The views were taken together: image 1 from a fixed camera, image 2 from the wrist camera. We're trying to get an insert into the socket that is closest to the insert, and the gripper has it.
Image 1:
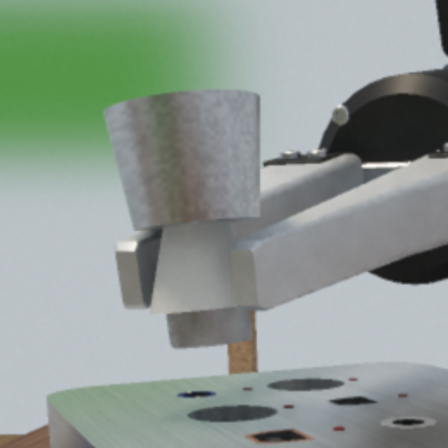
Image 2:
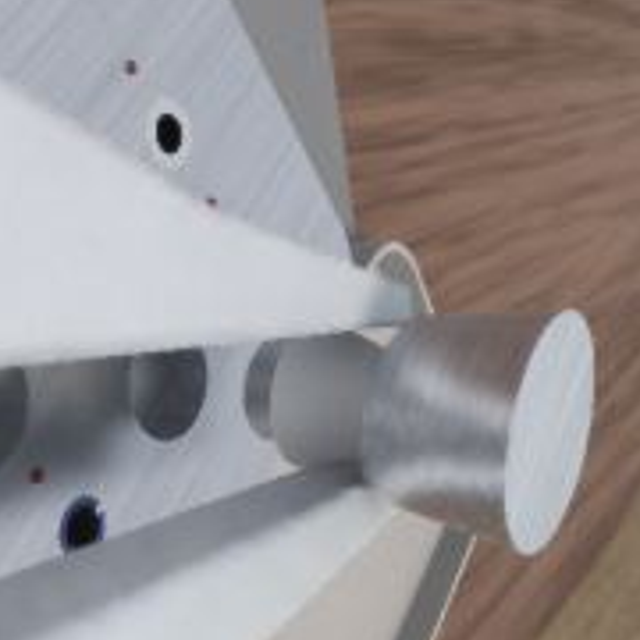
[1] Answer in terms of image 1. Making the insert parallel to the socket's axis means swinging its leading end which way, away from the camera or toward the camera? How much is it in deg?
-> 2° away
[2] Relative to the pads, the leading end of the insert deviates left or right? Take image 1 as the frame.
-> Right
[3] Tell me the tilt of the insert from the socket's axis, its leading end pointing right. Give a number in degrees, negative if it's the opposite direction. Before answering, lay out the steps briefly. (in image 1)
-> Leading end at (211, 343)
30 mm back along its center line: (190, 176)
If it were straight, that would be at (202, 175)
The difference has a component of 12.3 px left
At about 5.62 px/mm, that's 12.3 / 5.62 = 2.2 mm
Its tail end leans asin(2.2 / 30) = 4° that way, so its leading end points right
Answer: 4
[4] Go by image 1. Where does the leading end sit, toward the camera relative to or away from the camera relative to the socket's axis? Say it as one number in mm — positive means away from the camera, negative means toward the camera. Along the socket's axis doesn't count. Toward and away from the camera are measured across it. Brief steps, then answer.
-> Image 1: leading end at (211, 343), socket at (232, 413)
Image 2: leading end at (273, 386), socket at (170, 380)
Let g be the gap along the axis, d the offset away from image 1's camera, and s the offset to the right in image 1
s ≈ -3.3 mm
In image 1 it looks 13.1 mm out along the axis: 0.98 g + 0.18 d = 13.1
In image 2 it looks 14.5 mm out along the axis: 0.77 g - 0.52 d - 0.36 s = 14.5
Solving: g = 14.2 mm, d = -4.6 mm
Answer: -4.6
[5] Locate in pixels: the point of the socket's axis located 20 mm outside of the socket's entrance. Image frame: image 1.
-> (227, 309)
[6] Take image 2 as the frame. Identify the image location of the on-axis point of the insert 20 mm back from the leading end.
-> (396, 405)
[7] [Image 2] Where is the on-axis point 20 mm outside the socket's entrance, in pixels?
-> (286, 386)
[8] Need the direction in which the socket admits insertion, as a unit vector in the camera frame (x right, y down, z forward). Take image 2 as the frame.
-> [-0.88, 0.00, 0.47]
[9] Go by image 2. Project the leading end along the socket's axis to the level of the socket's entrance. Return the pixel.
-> (194, 382)
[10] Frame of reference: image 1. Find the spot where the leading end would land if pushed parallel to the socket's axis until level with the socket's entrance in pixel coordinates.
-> (215, 418)
